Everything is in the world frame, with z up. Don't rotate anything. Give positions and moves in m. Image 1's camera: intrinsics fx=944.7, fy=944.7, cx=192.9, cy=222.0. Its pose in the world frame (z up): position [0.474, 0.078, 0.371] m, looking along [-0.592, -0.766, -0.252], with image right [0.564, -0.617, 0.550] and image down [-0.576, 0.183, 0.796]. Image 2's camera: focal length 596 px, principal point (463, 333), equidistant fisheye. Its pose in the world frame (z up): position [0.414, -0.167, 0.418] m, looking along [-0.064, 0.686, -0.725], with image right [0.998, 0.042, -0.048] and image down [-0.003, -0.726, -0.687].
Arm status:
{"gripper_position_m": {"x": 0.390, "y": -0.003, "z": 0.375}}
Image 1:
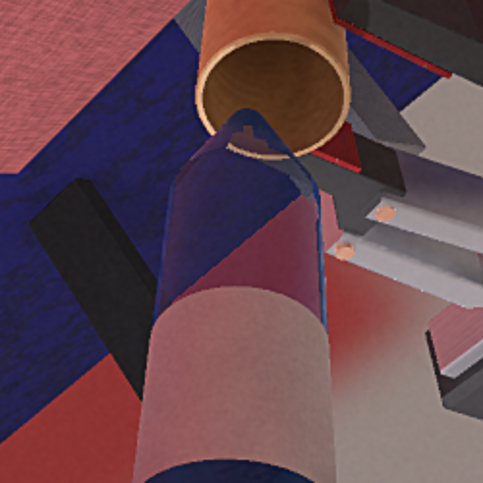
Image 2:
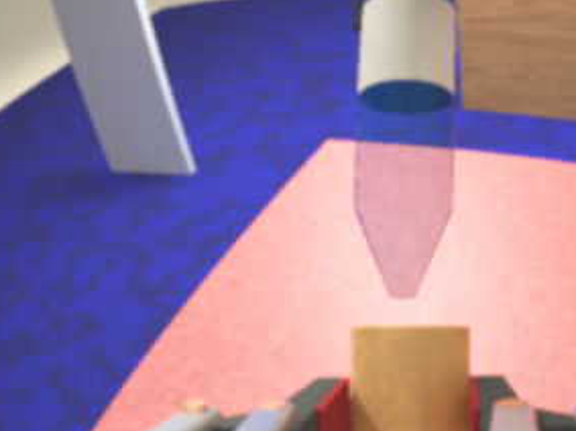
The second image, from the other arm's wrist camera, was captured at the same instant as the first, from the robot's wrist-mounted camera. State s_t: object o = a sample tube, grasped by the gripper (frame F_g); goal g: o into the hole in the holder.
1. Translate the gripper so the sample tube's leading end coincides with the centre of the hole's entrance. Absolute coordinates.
{"x": 0.393, "y": -0.011, "z": 0.373}
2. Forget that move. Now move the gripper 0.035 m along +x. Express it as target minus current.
{"x": 0.035, "y": 0.000, "z": 0.000}
